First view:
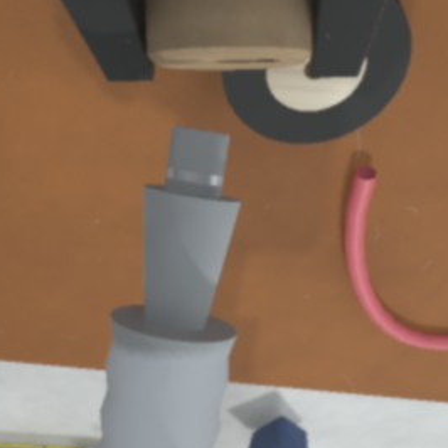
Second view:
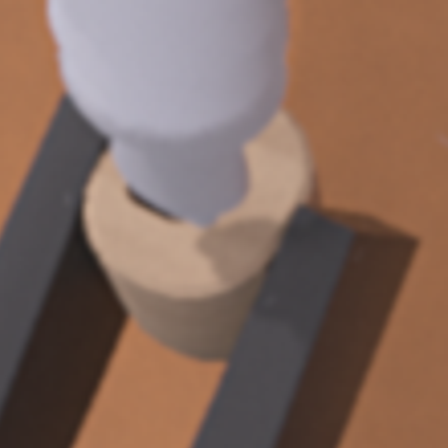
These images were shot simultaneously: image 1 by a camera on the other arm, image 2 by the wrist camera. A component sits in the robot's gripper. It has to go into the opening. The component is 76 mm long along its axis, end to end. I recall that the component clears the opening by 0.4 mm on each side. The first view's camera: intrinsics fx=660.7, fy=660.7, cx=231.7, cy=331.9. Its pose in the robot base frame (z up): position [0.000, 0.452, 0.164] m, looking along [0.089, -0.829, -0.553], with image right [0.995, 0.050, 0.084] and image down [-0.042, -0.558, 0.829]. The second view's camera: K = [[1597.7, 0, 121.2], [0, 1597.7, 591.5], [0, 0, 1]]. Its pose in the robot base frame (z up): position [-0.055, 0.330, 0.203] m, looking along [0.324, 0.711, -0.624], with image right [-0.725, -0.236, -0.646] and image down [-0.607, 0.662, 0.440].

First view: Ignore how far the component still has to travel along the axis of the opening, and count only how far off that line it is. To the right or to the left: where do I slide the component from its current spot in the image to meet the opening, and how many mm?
To the right, 5.5 mm

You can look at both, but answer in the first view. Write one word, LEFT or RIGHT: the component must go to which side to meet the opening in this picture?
RIGHT

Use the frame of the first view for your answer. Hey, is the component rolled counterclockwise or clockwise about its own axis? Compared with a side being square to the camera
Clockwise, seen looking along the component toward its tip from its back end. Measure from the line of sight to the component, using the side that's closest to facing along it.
Counterclockwise

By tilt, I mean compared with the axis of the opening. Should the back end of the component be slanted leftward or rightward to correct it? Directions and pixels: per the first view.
It should be slanted rightward.

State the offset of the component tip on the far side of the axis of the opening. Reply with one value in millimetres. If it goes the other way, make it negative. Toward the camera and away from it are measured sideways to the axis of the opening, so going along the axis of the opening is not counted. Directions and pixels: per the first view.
-2.0

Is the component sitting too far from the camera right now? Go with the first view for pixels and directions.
No
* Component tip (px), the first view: (200, 129)
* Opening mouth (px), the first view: (247, 61)
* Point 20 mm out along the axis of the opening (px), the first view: (248, 235)
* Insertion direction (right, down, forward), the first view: [-0.01, -0.95, -0.30]
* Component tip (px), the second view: (184, 200)
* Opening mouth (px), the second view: (163, 194)
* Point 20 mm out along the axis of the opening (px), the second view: (112, 70)
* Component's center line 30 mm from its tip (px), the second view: (168, 14)
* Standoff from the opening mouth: 7.4 mm
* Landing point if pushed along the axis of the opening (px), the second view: (199, 241)
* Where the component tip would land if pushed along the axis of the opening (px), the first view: (199, 60)
